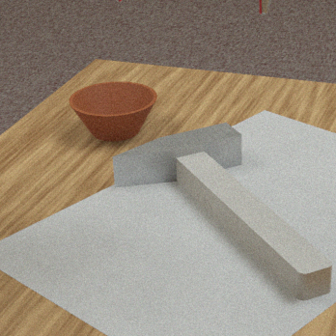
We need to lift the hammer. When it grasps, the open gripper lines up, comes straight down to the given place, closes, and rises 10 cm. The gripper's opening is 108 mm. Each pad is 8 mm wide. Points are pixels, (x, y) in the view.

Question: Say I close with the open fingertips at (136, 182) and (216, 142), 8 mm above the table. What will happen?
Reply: It swings in the fingers, since they grip too far from its center of mass.
